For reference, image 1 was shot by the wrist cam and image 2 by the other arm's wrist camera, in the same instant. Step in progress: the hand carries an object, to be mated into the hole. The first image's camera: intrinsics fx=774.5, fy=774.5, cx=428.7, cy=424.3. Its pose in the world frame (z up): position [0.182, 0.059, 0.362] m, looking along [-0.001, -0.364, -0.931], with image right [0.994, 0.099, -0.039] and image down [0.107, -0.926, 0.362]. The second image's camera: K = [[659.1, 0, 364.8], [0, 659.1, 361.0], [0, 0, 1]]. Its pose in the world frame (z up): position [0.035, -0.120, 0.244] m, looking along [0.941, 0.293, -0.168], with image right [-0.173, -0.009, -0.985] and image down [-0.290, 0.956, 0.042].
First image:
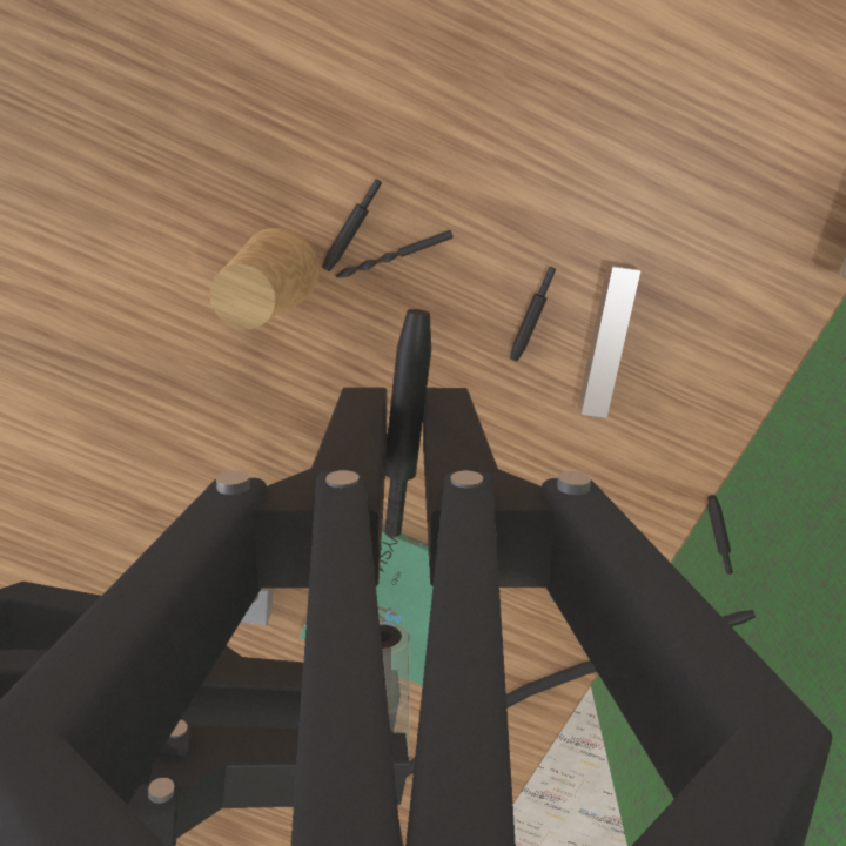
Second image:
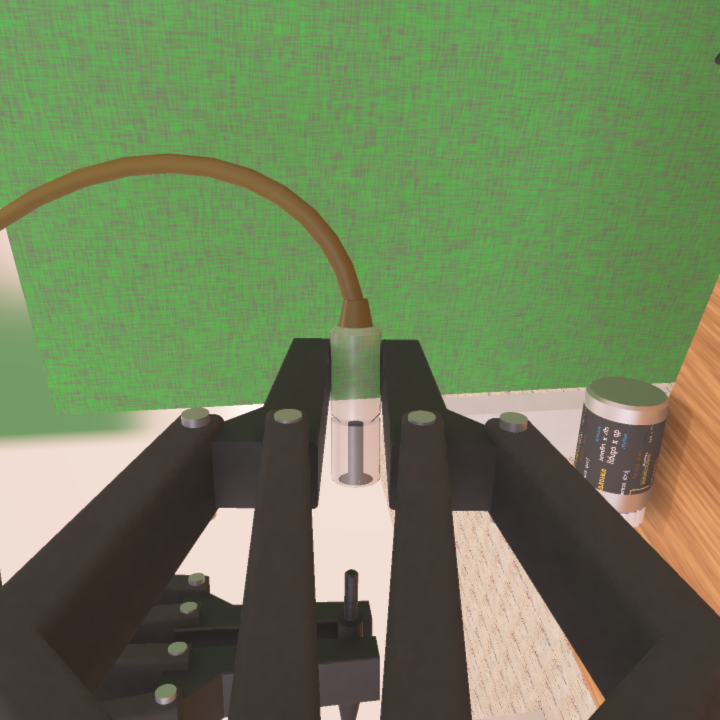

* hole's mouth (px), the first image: (382, 636)
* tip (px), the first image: (392, 534)
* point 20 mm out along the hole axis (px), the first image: (382, 557)
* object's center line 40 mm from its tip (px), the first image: (414, 347)
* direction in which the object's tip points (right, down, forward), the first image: [-0.12, 0.92, 0.38]
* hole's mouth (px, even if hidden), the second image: (355, 478)
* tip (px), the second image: (351, 572)
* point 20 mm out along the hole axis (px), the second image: (355, 554)
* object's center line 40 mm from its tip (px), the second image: (348, 698)
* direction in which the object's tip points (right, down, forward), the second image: [0.02, -0.95, -0.31]
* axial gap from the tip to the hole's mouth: 25.9 mm
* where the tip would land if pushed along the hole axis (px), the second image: (351, 475)
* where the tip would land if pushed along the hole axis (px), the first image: (392, 638)
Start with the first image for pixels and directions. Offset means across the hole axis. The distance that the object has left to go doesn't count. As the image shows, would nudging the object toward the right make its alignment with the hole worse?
Yes
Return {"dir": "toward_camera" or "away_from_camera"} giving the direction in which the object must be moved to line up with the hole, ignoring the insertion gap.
{"dir": "away_from_camera"}
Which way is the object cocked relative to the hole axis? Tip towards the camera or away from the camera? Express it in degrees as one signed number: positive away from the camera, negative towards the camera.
1
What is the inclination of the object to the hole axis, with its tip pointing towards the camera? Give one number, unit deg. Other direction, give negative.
-1
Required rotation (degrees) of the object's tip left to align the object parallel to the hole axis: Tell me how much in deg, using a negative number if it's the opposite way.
-6
